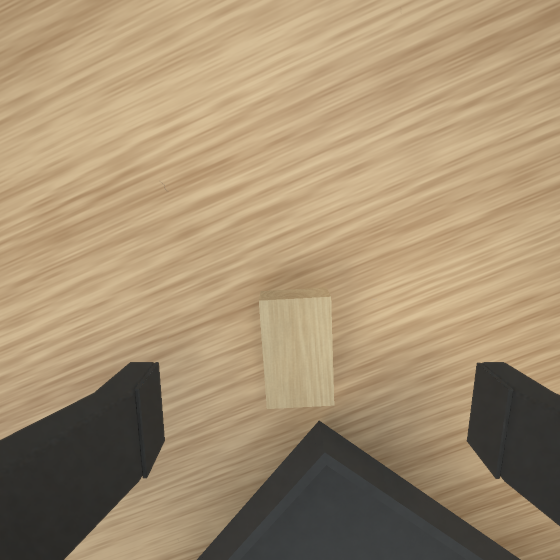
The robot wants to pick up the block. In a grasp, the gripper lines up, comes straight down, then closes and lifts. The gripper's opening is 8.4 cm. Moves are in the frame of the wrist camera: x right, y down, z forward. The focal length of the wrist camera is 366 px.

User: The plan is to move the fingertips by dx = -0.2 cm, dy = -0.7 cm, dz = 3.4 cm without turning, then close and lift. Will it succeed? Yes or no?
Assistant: No

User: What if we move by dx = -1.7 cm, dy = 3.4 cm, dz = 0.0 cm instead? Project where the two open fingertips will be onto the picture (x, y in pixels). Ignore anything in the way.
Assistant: (99, 527) and (408, 527)

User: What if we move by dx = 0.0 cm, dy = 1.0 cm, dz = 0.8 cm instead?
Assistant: (171, 426) and (456, 426)

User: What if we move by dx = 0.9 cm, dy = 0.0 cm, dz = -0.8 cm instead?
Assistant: (189, 412) and (523, 412)

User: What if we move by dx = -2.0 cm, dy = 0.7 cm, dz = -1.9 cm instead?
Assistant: (45, 461) and (425, 461)

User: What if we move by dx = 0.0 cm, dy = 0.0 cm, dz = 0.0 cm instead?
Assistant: (164, 402) and (472, 402)

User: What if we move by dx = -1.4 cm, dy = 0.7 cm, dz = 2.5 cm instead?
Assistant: (145, 399) and (392, 399)
